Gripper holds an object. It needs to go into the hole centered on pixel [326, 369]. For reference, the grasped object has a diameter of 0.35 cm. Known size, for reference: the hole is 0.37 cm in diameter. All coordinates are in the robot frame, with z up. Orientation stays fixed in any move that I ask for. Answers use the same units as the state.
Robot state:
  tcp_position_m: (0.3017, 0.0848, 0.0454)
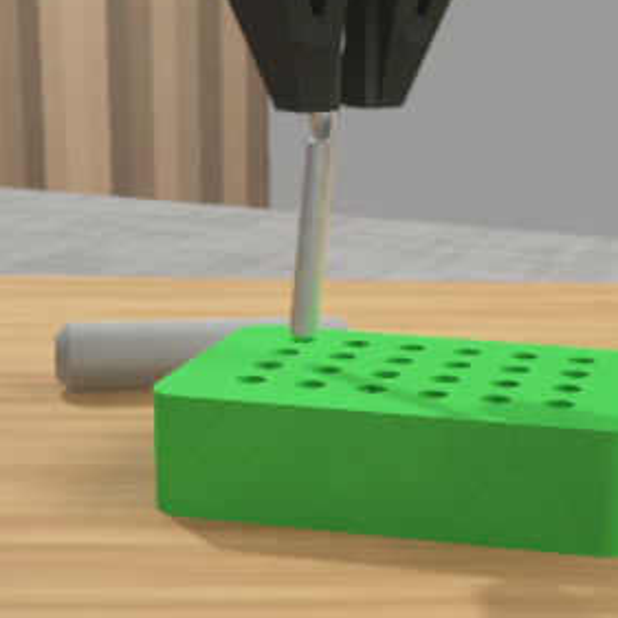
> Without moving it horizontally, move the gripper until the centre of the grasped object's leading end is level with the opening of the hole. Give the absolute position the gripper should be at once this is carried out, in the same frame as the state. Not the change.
(0.3017, 0.0848, 0.0422)
